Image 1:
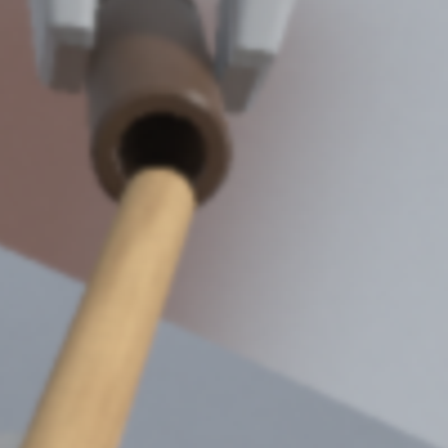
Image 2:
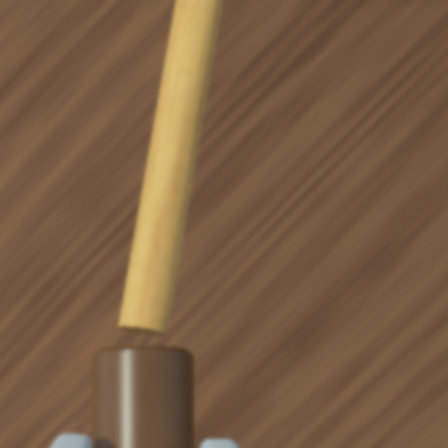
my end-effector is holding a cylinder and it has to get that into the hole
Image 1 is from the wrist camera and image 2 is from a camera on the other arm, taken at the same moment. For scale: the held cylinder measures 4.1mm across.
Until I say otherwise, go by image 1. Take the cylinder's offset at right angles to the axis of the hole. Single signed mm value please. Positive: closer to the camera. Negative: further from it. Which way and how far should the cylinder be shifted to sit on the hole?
2.2
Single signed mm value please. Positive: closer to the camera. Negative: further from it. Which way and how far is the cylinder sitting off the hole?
-2.2
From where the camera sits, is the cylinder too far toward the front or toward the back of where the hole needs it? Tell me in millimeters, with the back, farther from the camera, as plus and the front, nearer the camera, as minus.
+2.2 mm
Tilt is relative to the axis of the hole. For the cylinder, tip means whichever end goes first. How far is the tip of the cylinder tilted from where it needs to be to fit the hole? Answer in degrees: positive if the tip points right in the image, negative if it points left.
+9°
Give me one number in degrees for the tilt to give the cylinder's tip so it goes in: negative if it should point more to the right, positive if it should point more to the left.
+9°
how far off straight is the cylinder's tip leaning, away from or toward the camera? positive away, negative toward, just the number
+2°
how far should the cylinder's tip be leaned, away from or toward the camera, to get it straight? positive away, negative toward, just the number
-2°
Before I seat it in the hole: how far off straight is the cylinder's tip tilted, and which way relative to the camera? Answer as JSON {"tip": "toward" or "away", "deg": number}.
{"tip": "away", "deg": 2}
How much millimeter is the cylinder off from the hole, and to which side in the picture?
0.6 mm to the left
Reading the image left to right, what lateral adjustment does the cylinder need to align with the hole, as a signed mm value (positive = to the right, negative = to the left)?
+0.6 mm
